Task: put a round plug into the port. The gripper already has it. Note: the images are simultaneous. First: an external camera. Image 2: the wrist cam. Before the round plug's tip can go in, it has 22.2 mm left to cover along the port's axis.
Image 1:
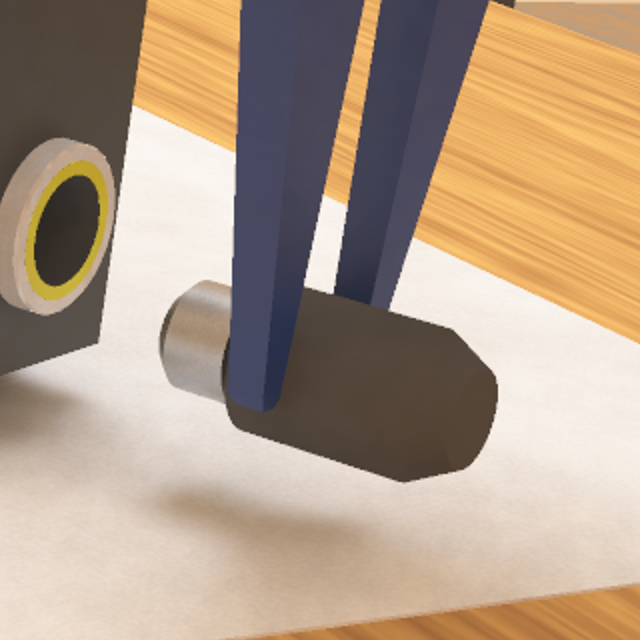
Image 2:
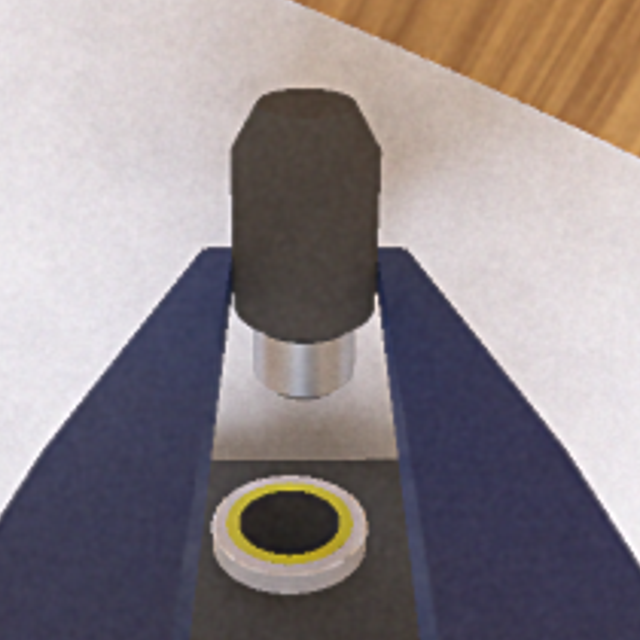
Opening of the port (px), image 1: (67, 230)
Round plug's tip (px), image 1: (180, 330)
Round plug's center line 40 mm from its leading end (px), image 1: (435, 408)
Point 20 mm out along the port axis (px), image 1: (184, 267)
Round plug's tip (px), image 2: (303, 380)
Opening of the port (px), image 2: (289, 521)
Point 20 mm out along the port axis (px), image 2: (288, 422)
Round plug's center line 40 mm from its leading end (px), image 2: (306, 140)
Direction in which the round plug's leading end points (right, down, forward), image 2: [-0.01, 0.91, 0.41]
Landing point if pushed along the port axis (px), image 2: (303, 489)
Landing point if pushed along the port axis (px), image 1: (50, 288)
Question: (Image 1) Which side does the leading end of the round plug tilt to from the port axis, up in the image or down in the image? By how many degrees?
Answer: Down, 1°
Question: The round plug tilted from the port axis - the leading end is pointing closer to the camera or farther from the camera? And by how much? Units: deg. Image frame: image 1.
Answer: Farther, 1°
